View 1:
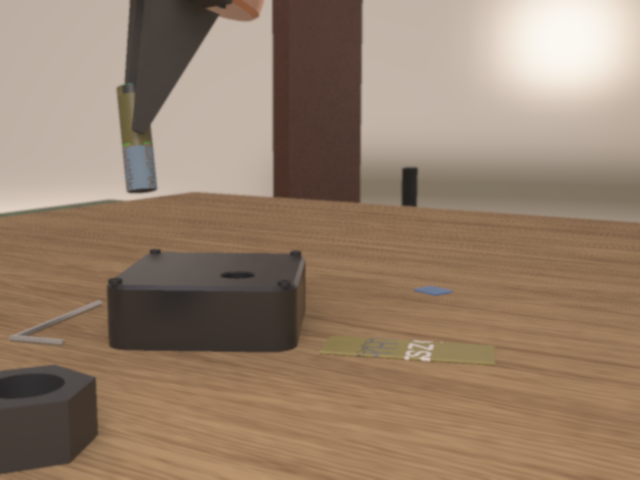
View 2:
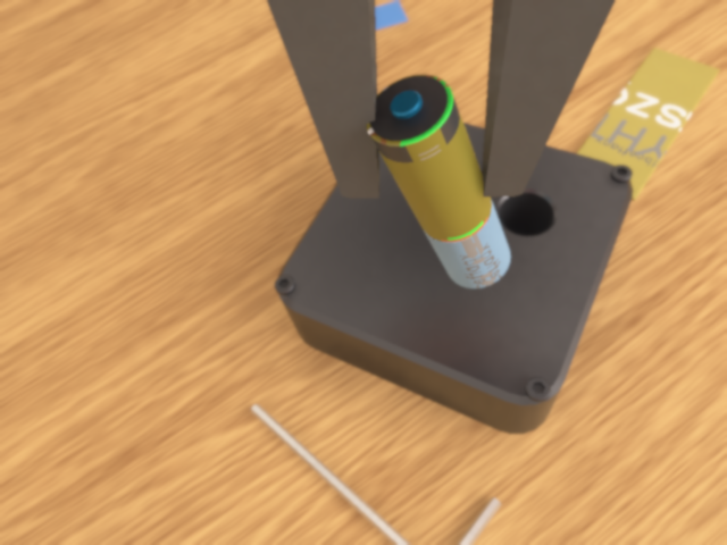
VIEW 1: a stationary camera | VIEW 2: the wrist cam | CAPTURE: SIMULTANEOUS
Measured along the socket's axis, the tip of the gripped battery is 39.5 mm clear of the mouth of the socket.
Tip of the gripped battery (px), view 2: [478, 260]
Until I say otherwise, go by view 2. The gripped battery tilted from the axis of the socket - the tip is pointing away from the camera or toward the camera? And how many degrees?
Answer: 4.2° away
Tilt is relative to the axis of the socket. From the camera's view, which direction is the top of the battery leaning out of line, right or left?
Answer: Left
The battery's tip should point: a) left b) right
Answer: a
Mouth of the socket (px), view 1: [237, 274]
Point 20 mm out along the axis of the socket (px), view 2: [534, 170]
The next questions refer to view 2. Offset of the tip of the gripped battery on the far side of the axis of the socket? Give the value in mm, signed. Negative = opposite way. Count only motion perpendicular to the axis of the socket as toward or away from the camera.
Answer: -43
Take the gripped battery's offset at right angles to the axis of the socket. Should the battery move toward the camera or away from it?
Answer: away
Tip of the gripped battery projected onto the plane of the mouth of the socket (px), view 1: [144, 273]
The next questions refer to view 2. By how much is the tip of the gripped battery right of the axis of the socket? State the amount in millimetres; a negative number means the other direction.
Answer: -10
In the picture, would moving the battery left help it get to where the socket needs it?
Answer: No
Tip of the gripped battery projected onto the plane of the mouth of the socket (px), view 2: [472, 334]
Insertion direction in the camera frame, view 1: [0.00, 0.99, 0.16]
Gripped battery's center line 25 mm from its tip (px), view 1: [136, 138]
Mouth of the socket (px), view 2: [526, 212]
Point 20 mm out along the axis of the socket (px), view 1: [237, 233]
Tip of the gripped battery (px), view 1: [142, 191]
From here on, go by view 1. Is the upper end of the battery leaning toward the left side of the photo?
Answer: Yes
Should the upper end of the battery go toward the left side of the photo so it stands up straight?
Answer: No
